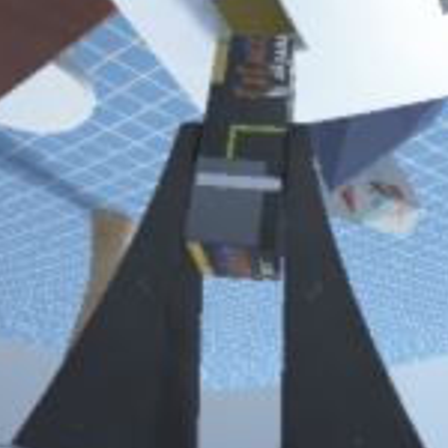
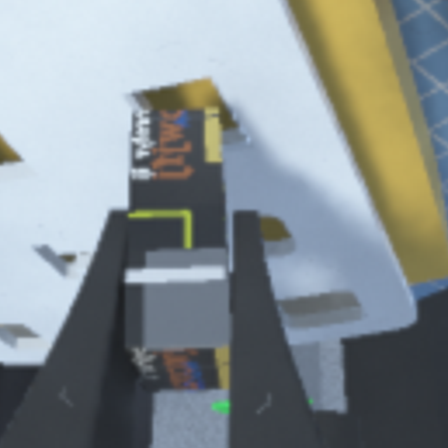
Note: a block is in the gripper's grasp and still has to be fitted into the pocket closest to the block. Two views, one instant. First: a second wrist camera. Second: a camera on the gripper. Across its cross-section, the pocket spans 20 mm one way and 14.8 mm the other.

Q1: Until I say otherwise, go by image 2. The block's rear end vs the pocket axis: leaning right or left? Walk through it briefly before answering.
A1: Tip at [180, 142]
30 mm back along its center line: [182, 300]
If it were straight, that would be at [170, 302]
The difference has a component of 12.3 px right
At about 6.81 px/mm, that's 12.3 / 6.81 = 1.8 mm
Its rear end leans asin(1.8 / 30) = 3° that way, so its tip points left
So: Right
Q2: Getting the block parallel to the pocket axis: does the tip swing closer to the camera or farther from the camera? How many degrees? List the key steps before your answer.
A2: If it were straight, the block would be seen about 55° from end-on
It's seen about 54° from end-on
Its rear end leans 55 - 54 = 1° closer to the camera, so its tip points farther from the camera
So: Closer, 1 degree
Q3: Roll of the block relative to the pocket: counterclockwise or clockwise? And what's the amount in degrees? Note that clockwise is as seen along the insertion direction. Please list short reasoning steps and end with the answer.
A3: Across its tip, its midline runs from [141, 144] to [219, 140]
Matched to the pocket, that would run from [144, 150] to [216, 134]
So it's rolled about 17° clockwise
So: Clockwise, 17 degrees
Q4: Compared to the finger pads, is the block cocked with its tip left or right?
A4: Left
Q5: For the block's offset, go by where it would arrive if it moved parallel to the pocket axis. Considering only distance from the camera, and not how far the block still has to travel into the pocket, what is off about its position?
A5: It is too close to the camera
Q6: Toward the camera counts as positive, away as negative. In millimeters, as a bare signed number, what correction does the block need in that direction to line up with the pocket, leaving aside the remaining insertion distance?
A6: -3.1
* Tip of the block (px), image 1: [259, 63]
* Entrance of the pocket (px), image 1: [253, 26]
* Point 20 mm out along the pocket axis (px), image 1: [249, 111]
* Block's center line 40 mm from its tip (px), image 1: [236, 255]
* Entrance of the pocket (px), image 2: [190, 122]
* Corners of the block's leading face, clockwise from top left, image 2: [134, 111], [216, 107], [221, 170], [148, 174]
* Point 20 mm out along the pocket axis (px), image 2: [184, 217]
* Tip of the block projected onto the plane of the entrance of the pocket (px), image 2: [182, 111]
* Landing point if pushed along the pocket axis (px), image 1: [260, 36]
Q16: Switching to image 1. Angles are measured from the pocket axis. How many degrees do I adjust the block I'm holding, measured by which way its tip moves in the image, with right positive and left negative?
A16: -3°
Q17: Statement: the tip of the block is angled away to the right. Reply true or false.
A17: true
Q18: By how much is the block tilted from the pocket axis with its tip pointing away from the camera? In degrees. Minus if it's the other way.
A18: -1
